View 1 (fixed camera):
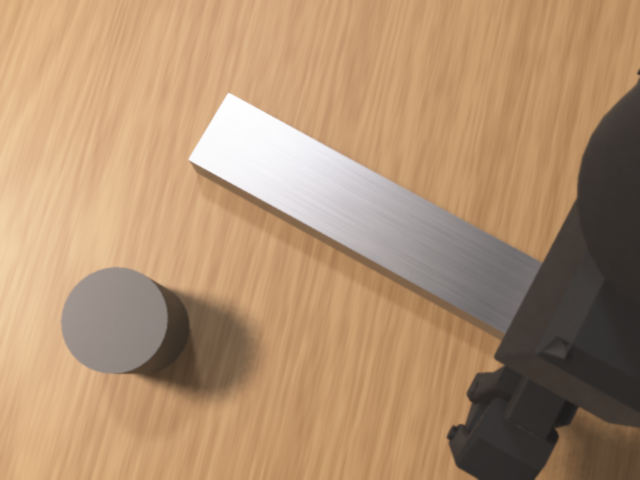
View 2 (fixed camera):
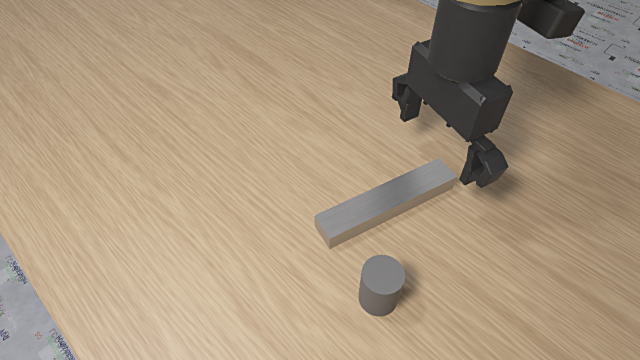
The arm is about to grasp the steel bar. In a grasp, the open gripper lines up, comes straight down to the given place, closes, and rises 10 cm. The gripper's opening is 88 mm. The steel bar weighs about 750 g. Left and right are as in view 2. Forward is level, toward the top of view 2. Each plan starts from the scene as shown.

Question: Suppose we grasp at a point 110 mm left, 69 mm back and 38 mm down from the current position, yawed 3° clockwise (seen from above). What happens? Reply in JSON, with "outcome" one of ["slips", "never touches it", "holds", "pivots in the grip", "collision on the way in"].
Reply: {"outcome": "collision on the way in"}

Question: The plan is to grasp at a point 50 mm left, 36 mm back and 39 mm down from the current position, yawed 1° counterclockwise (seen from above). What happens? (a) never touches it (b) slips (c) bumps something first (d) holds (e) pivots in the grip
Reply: d

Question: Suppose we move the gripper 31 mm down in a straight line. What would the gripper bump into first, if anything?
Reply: Nothing
